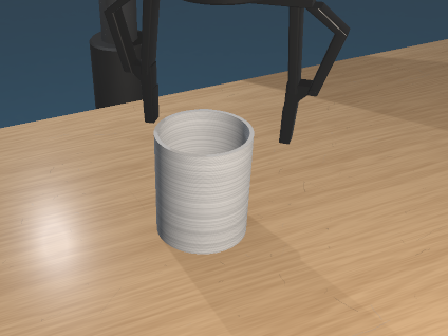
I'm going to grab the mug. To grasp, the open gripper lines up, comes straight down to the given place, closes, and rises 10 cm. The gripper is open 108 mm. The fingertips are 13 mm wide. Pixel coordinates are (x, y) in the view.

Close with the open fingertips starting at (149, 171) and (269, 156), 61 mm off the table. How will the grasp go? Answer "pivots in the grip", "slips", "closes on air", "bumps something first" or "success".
success
